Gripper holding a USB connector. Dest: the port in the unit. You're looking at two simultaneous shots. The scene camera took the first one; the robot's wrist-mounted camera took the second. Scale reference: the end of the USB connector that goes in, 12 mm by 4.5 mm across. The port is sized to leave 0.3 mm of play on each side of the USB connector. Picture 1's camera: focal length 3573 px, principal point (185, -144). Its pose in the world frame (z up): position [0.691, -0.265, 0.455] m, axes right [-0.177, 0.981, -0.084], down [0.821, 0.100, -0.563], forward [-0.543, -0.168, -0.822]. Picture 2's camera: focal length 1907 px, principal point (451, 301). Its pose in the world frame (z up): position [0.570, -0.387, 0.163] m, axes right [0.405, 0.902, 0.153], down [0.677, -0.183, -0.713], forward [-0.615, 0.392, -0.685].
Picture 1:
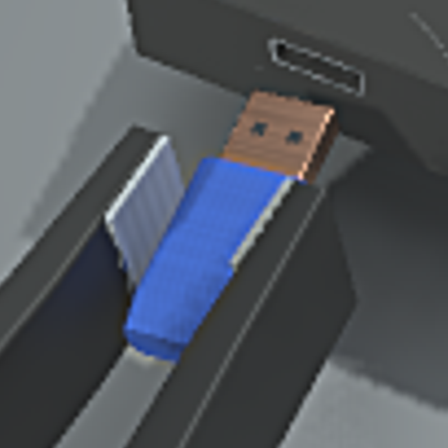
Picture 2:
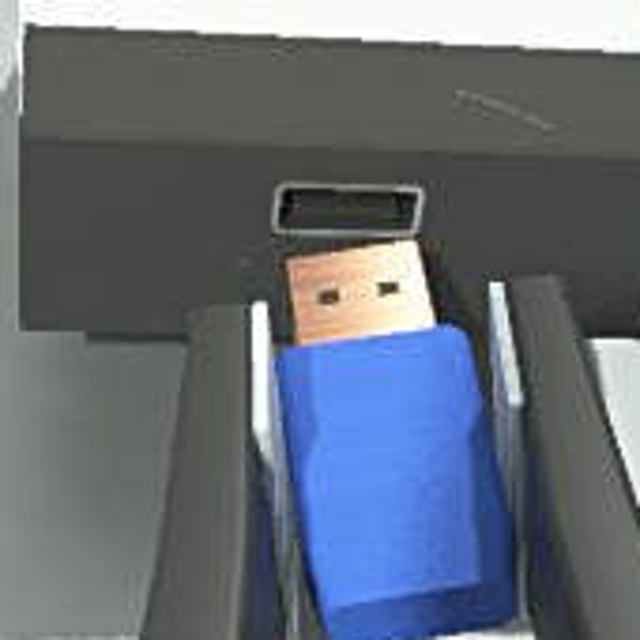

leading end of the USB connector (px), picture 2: (351, 266)
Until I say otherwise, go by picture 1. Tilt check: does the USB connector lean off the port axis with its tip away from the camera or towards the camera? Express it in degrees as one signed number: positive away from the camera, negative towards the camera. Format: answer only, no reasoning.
+0.8
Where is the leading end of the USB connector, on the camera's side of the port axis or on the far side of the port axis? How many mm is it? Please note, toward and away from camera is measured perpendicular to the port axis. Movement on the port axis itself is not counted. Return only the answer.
far side, 1.3 mm
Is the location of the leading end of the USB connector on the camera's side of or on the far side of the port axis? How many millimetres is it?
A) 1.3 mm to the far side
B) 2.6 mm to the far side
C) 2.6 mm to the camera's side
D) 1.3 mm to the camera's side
A
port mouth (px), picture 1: (317, 66)
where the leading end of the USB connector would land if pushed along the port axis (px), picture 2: (345, 220)
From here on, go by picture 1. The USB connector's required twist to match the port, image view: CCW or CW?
CW
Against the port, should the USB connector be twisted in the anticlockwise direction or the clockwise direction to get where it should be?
clockwise
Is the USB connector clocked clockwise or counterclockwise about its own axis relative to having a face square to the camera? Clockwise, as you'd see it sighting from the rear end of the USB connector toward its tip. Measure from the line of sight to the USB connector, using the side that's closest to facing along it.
counterclockwise
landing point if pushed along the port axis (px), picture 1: (317, 71)
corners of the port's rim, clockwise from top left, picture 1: (273, 39), (359, 73), (361, 92), (276, 59)
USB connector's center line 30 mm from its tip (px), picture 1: (205, 295)
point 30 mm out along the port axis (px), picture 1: (217, 248)
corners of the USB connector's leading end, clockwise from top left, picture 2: (283, 258), (416, 238), (418, 274), (288, 293)
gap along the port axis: 6.1 mm
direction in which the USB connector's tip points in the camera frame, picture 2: [-0.17, -0.70, 0.69]
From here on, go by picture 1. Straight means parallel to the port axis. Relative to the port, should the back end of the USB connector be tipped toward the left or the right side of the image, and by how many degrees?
Toward the left side, 2.4 degrees
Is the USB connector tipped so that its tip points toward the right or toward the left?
Its tip points toward the left.
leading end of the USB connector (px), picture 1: (297, 107)
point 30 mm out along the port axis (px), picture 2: (381, 457)
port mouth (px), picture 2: (347, 210)
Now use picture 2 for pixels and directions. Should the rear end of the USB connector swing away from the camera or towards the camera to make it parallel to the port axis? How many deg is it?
towards, 0.5°
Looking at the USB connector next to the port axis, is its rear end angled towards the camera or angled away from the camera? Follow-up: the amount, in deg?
away, 0.5°
